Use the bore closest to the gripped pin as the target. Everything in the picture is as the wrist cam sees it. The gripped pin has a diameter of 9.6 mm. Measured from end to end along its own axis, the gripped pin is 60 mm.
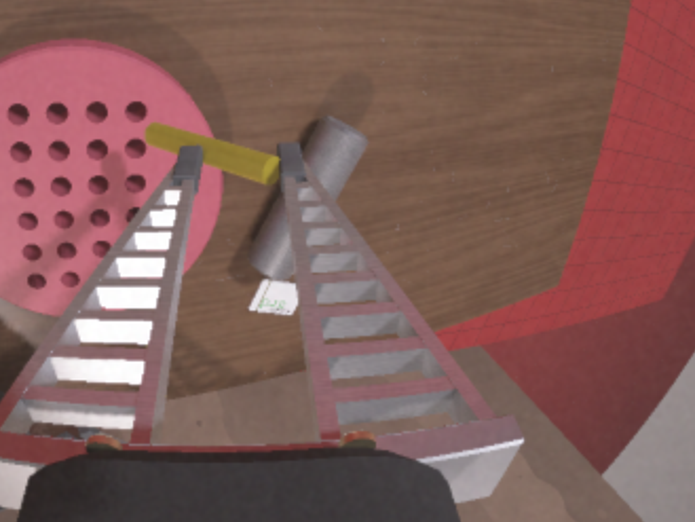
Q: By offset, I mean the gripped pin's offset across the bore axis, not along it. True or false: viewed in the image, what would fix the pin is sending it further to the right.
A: False
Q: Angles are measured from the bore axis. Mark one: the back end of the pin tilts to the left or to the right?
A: right
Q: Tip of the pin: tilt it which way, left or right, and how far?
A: 31.9° to the right
